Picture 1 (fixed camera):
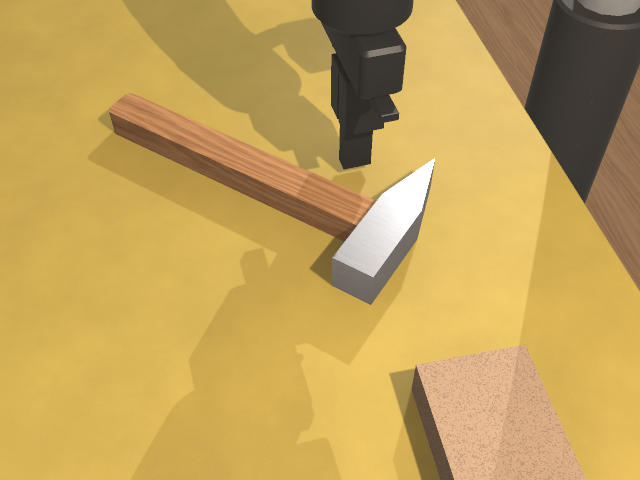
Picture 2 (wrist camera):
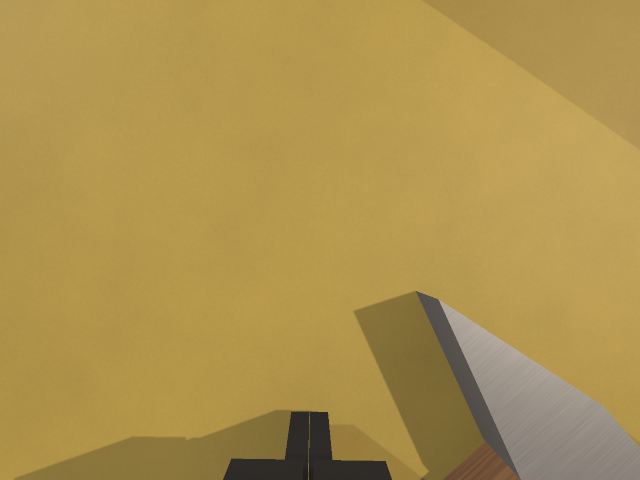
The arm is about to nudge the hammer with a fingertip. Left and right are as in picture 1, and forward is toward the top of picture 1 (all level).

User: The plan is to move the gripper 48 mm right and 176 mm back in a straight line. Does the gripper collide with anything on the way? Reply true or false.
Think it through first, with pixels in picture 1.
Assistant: Path of the gripper's tip: (354, 163) to (447, 378)
Height above the table: 6 mm to 6 mm
After 39 mm, a finger hits the hammer at (360, 193).
Answer: true
